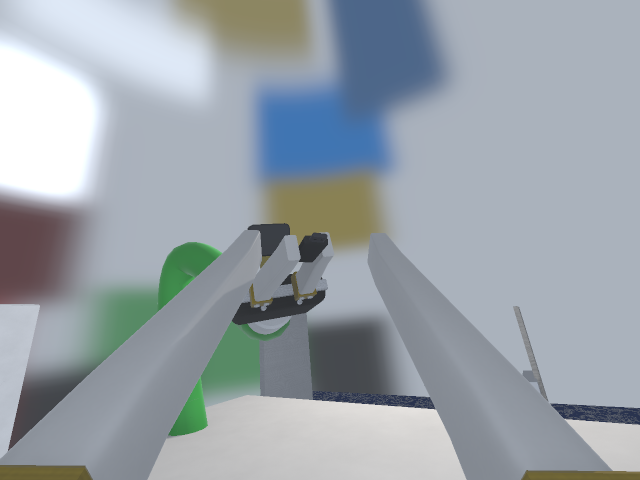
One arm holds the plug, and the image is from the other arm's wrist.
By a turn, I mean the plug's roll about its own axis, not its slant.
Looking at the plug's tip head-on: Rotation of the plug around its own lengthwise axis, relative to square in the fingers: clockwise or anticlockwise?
Clockwise
